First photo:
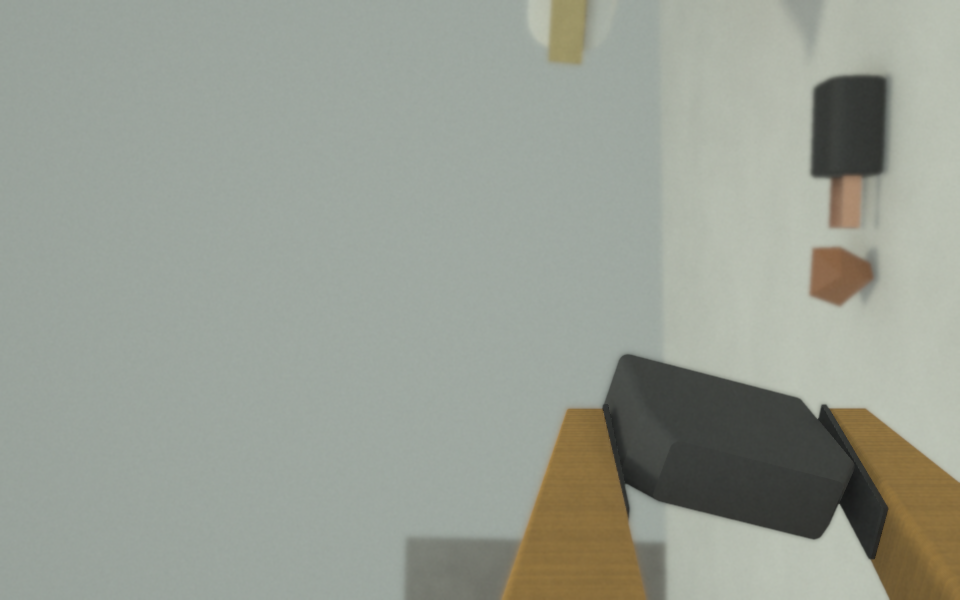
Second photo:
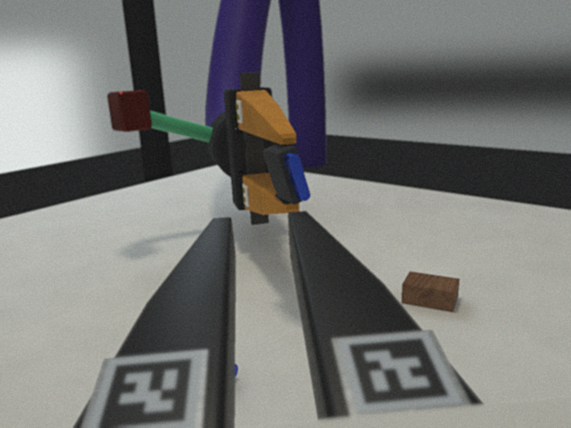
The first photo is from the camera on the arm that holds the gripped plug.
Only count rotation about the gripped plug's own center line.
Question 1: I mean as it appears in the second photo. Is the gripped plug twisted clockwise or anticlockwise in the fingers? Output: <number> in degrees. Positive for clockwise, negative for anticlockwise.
-15

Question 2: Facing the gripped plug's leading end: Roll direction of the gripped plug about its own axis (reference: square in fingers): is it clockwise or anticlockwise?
Anticlockwise
